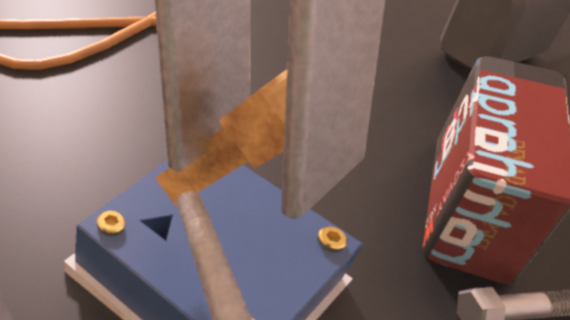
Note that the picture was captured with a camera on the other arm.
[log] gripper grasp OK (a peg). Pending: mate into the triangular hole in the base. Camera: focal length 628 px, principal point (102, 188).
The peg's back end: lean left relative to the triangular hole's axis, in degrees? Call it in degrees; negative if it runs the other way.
-23.4
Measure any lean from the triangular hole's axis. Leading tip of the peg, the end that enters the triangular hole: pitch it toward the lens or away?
Toward the lens
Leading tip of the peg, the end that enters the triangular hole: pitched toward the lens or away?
Away
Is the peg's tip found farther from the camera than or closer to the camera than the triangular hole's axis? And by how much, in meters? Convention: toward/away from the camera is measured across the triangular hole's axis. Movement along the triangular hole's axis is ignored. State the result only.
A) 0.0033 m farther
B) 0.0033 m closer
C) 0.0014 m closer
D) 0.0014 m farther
D
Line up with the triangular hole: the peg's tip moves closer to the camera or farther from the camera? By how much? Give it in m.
Closer, 0.0014 m
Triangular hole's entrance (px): (159, 225)
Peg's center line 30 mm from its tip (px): (253, 131)
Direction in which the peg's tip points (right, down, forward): [-0.38, 0.33, 0.86]
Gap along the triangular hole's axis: 0.0117 m
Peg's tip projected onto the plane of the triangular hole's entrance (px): (164, 221)
